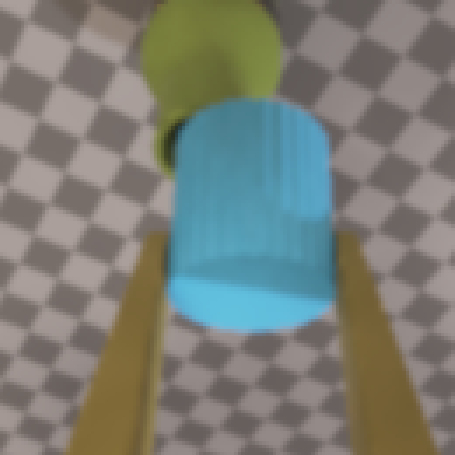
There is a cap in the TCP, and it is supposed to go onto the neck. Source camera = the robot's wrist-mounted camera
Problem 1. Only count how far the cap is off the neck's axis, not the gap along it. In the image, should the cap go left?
Yes
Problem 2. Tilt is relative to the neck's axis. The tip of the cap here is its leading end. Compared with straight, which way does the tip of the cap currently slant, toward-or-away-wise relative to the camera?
Toward the camera
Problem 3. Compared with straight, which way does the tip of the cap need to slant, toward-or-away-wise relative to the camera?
Away from the camera
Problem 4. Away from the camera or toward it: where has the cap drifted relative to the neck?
Toward it
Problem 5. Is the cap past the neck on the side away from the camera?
No
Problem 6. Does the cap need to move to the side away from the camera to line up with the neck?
Yes
